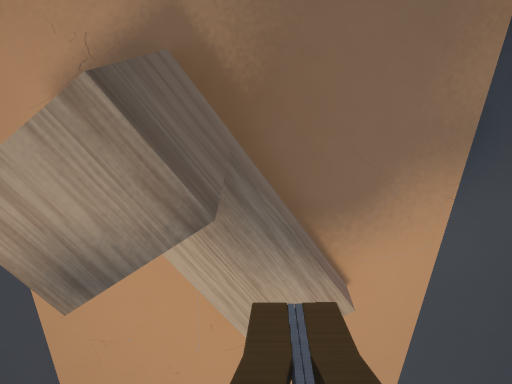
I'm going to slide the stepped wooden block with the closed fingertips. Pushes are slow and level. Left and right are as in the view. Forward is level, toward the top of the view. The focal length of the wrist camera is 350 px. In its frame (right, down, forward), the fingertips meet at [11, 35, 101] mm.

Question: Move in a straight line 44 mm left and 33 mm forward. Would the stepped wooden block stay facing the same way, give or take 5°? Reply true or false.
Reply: false

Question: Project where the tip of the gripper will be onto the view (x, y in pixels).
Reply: [122, 213]

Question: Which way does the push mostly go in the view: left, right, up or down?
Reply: left

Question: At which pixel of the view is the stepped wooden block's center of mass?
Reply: [181, 205]

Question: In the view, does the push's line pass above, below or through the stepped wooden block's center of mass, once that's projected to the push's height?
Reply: Above it
